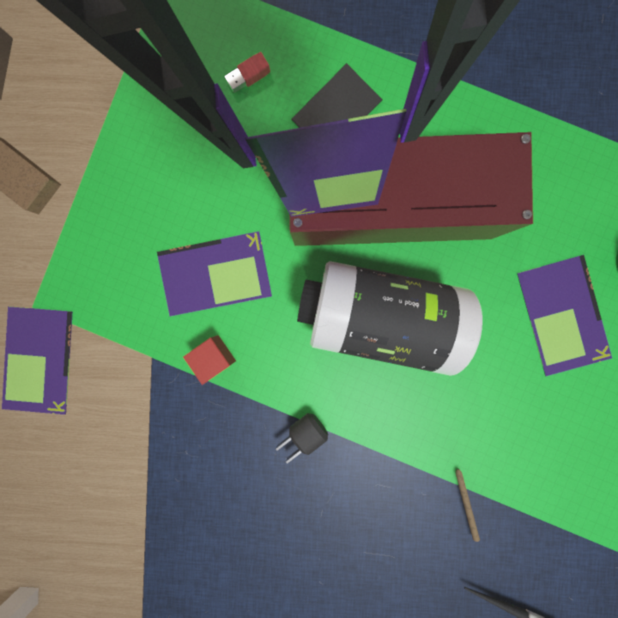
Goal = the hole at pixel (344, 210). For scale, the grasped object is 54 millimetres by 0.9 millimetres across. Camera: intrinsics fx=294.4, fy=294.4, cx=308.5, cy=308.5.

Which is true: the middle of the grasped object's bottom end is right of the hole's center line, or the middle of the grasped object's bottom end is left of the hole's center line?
left

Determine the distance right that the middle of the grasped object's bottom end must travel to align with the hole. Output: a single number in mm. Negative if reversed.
7

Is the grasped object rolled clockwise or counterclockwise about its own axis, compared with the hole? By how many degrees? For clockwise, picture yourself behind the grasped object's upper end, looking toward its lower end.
4 degrees counterclockwise

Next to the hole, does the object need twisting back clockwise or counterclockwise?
clockwise

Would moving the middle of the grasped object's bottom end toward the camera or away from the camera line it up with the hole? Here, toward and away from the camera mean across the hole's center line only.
away

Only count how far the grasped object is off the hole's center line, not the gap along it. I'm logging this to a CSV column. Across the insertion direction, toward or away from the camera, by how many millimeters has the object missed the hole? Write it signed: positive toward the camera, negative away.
4

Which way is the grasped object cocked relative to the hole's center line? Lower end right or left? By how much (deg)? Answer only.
6 degrees right

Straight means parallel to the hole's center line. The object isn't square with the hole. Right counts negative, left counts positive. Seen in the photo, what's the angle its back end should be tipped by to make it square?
-6°

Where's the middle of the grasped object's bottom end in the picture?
(333, 210)

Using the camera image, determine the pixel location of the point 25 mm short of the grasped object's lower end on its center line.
(331, 194)

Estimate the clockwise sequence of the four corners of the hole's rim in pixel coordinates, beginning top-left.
(304, 211), (385, 208), (385, 210), (304, 213)

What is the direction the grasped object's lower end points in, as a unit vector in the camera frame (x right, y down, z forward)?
[0.13, 0.00, 0.99]

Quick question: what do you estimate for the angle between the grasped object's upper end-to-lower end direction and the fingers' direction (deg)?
0

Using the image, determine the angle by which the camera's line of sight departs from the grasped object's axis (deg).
19

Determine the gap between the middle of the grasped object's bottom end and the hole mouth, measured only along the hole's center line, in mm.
8

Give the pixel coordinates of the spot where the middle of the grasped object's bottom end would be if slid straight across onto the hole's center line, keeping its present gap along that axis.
(345, 206)

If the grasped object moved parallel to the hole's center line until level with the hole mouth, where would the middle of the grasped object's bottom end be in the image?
(332, 214)

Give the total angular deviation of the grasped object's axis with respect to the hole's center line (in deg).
6
